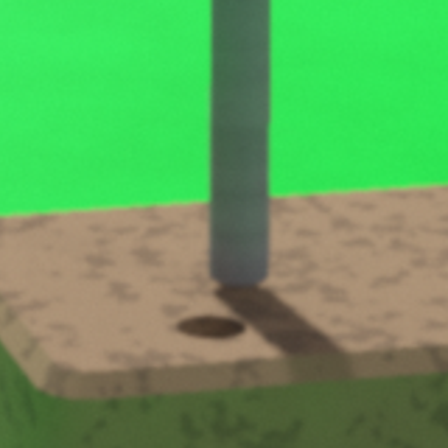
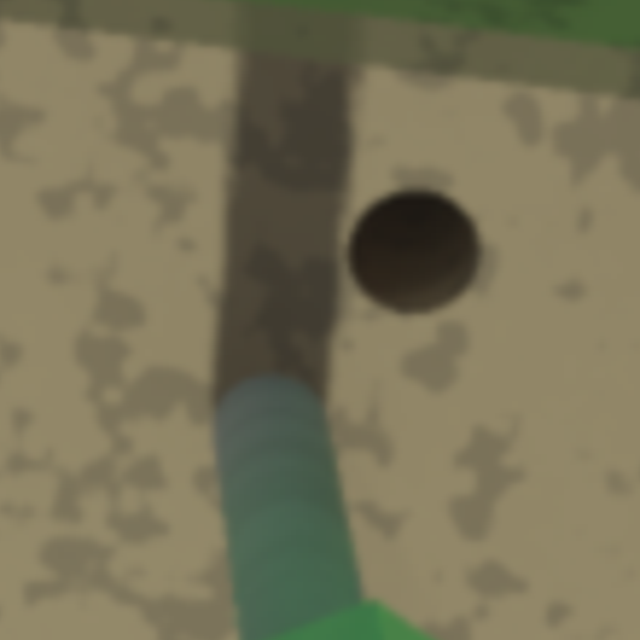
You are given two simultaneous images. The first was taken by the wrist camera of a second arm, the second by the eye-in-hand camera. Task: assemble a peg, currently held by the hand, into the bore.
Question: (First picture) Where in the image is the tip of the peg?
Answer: [238, 279]

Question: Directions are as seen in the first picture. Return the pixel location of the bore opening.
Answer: [211, 327]

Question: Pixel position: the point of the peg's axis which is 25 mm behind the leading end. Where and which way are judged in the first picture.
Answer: [240, 17]

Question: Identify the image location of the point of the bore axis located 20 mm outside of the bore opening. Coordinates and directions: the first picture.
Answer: [217, 112]

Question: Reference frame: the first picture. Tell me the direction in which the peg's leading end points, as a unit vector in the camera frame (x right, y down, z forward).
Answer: [0.05, 0.95, 0.32]

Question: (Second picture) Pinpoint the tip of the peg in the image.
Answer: [269, 426]

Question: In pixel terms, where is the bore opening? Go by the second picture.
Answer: [414, 252]

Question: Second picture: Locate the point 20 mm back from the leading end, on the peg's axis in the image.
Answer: [299, 604]

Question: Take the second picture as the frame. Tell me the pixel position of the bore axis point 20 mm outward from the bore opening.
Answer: [447, 413]

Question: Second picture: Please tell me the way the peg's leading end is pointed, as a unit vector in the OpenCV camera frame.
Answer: [0.01, -0.30, 0.95]

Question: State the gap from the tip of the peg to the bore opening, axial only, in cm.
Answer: 0.11 cm

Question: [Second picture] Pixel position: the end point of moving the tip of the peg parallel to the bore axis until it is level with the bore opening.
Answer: [268, 417]

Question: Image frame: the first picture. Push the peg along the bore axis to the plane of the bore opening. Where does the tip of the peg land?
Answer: [238, 290]

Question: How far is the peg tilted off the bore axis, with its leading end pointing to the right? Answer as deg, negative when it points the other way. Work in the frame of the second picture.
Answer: -1

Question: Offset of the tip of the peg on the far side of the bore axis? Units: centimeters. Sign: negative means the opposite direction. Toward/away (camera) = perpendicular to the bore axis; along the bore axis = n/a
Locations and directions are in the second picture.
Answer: 0.72

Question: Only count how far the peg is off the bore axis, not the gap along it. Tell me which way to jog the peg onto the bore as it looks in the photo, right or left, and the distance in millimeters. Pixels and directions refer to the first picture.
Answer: Left, 2.3 millimeters

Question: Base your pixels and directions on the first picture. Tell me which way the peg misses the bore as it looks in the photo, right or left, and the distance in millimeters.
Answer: Right, 2.3 millimeters
